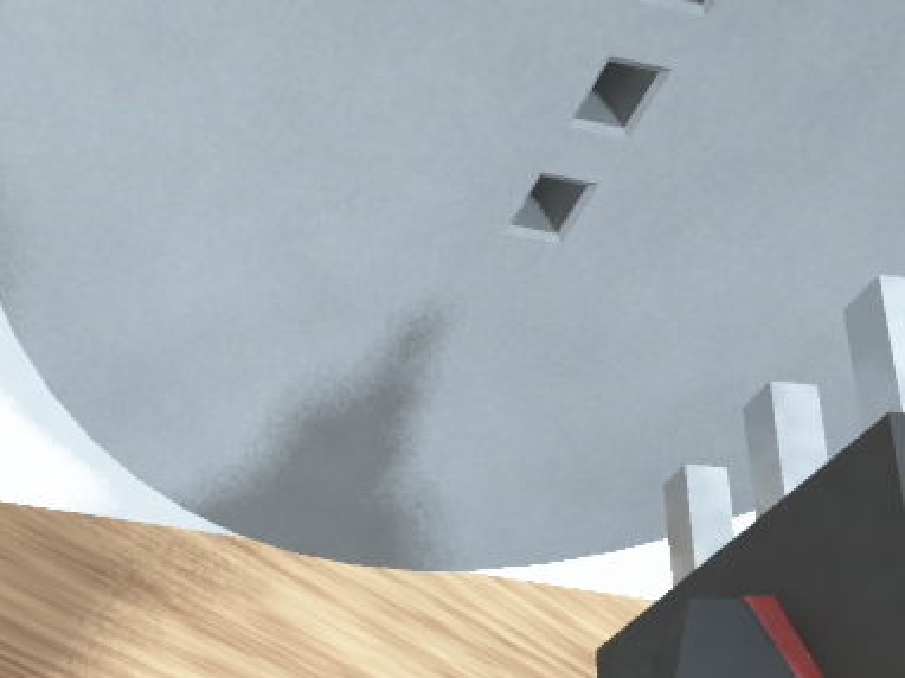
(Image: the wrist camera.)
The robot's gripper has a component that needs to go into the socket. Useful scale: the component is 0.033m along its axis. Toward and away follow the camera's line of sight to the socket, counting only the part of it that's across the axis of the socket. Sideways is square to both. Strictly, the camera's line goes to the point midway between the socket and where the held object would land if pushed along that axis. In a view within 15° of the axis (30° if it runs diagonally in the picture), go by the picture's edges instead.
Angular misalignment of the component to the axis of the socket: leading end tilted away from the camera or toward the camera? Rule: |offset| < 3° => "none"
toward

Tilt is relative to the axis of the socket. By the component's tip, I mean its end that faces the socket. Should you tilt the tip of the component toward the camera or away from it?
away

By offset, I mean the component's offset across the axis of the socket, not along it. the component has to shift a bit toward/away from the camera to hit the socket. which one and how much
toward, 1.4 mm

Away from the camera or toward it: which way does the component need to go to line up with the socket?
toward

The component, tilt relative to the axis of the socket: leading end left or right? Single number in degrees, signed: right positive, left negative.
18

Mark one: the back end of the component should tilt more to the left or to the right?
right

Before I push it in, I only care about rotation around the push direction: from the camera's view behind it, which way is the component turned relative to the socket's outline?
Counterclockwise

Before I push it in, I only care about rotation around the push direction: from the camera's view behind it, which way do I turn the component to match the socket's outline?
Clockwise

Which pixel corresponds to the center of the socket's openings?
[618, 98]

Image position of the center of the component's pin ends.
[779, 396]

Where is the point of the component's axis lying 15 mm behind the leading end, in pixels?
[801, 562]

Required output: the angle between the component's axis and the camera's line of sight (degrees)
57

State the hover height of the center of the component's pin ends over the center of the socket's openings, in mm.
44.9

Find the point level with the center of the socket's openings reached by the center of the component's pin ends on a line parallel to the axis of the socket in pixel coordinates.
[599, 127]
